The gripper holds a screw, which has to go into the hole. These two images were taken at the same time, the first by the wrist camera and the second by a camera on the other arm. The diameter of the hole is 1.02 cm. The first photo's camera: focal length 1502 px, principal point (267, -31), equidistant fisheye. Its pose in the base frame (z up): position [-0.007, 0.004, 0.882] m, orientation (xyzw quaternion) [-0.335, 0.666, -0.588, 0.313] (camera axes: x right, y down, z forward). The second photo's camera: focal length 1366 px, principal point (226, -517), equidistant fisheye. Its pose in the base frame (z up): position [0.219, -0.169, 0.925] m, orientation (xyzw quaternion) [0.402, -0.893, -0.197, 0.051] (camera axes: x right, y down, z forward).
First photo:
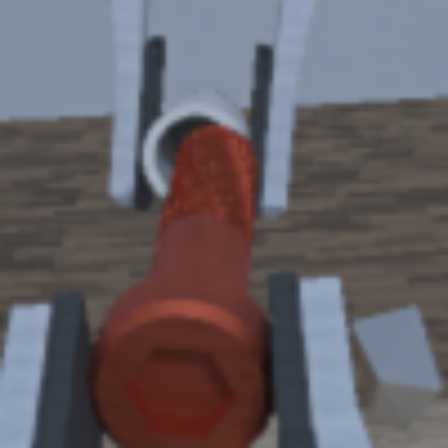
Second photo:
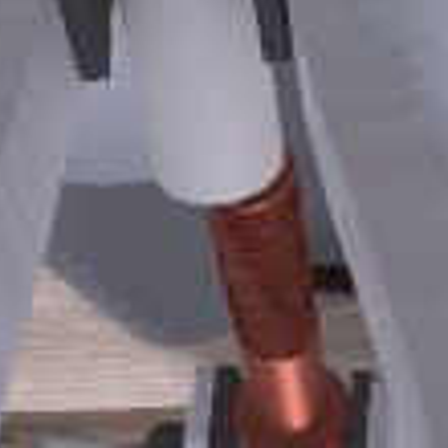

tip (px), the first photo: (217, 162)
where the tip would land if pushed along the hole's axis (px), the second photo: (245, 155)
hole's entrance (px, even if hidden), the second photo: (218, 160)
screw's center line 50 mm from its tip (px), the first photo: (191, 323)
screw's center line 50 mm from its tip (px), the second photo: (287, 385)
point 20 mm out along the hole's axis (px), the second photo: (242, 292)
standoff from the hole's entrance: 1.8 mm
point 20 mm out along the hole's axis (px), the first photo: (189, 171)
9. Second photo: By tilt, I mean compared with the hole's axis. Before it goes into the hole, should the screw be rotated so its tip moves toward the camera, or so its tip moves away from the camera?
It should be rotated so its tip moves away from the camera.
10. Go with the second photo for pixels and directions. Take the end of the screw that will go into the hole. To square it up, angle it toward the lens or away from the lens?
Away from the lens
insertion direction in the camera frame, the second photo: [-0.13, -0.96, -0.23]
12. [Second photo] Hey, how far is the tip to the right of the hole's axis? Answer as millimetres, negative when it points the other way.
2.7
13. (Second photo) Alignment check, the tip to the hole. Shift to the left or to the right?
left
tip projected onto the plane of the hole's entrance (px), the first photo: (217, 161)
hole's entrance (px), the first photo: (196, 156)
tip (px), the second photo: (247, 168)
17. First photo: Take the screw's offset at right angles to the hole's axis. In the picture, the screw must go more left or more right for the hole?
More left
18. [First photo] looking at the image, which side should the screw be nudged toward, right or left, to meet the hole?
left
